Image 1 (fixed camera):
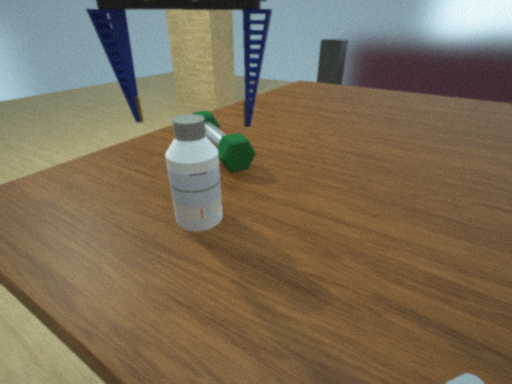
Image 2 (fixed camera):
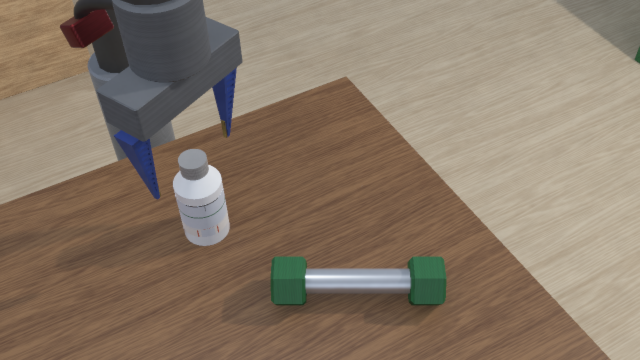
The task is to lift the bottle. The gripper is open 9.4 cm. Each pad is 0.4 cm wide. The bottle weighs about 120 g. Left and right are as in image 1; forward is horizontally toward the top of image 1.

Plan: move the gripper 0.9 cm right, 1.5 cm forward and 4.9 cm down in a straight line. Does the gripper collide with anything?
No.
